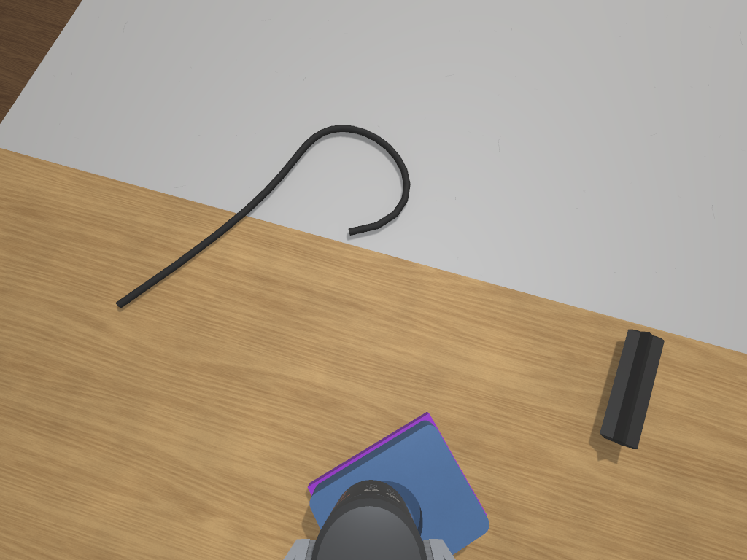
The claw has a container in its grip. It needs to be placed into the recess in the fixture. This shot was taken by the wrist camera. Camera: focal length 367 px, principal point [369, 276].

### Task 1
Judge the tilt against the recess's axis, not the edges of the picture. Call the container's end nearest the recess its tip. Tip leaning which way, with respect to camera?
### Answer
Away from the camera.
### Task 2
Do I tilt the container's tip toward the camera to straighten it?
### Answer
Yes.
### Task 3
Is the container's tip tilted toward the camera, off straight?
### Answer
No.
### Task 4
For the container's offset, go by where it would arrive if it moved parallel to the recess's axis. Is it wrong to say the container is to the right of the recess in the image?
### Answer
Yes
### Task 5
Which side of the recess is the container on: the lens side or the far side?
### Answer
the lens side
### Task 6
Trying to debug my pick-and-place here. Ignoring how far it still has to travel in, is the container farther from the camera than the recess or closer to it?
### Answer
Closer
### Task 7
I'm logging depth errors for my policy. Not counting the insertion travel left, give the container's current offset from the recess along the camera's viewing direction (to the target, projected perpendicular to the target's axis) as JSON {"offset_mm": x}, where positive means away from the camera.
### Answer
{"offset_mm": -9}
